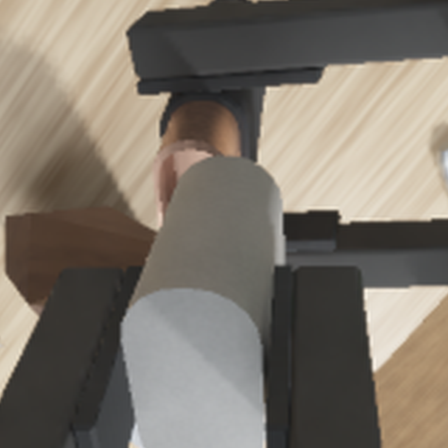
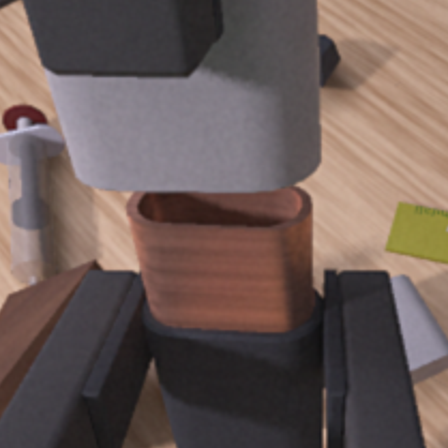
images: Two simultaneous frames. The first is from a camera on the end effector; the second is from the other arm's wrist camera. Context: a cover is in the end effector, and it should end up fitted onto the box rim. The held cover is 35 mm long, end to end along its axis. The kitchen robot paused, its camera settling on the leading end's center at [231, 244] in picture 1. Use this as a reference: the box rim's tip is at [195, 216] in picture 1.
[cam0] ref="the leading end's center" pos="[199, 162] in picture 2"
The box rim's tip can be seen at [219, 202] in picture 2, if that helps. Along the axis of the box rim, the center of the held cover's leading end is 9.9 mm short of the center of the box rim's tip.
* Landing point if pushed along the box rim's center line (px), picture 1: [236, 215]

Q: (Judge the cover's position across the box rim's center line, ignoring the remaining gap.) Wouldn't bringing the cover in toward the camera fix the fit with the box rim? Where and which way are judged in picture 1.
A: No
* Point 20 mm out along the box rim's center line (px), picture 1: [180, 279]

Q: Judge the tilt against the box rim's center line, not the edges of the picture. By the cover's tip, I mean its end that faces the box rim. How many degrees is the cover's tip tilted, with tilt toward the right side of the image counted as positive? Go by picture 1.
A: 3°

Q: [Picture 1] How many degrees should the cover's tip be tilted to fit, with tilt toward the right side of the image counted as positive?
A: -3°

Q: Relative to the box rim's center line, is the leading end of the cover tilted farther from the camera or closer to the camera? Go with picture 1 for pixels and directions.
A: Closer
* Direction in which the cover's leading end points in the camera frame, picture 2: [0.04, 0.78, 0.62]
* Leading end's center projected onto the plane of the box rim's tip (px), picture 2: [209, 229]
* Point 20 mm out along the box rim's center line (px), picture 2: [200, 57]
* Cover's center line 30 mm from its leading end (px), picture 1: [202, 366]
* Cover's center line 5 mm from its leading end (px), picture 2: [193, 121]
